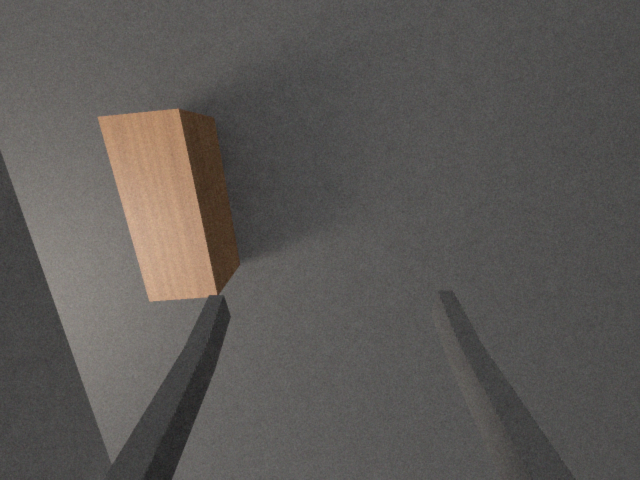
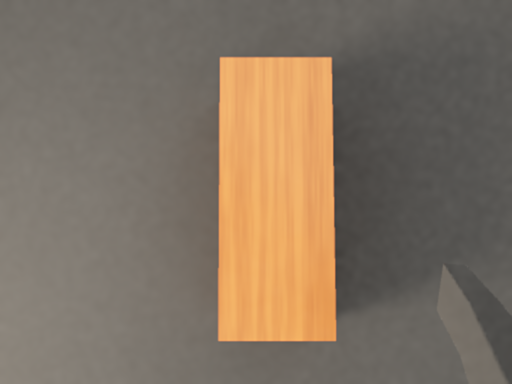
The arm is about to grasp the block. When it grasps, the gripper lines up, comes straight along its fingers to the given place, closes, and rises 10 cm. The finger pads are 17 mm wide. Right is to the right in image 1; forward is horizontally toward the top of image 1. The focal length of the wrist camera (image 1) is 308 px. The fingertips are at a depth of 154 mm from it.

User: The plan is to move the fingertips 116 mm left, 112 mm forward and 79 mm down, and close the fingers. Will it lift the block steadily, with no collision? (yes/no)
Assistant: no

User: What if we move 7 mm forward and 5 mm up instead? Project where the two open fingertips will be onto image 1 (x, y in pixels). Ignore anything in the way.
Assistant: (222, 298) and (439, 294)

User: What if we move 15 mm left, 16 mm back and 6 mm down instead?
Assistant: (206, 327) and (398, 324)

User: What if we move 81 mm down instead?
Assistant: (260, 252) and (397, 249)
